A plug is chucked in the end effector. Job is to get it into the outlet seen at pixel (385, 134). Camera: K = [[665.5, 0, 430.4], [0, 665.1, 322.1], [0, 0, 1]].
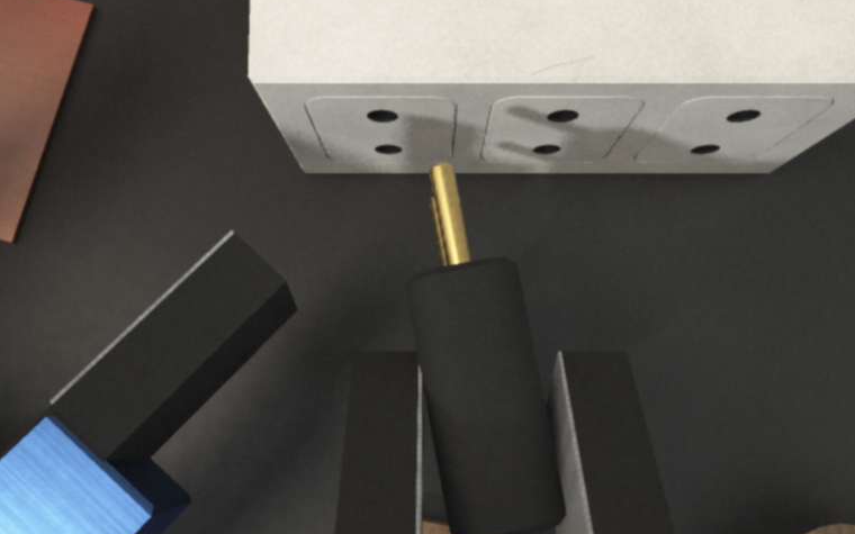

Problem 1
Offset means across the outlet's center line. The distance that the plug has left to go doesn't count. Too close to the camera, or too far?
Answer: Too close.
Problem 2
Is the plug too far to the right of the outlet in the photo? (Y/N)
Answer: Y
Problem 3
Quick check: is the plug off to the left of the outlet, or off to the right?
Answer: It's off to the right.
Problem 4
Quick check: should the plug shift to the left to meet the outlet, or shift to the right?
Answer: It should shift to the left.
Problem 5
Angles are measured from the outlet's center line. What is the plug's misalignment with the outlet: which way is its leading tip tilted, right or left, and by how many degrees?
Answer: Left, 10 degrees
